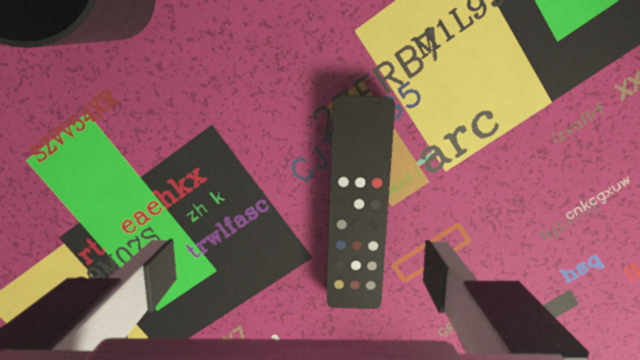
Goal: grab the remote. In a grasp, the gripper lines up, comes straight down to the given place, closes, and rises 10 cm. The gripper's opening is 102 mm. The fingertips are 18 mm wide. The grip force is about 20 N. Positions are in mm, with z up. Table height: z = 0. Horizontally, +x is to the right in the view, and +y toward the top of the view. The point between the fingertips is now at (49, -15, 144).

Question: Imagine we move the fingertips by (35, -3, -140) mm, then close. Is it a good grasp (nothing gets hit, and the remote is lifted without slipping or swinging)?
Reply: Yes

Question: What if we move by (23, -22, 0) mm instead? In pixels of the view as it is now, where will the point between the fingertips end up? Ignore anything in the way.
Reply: (353, 307)

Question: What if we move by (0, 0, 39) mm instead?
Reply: (291, 310)
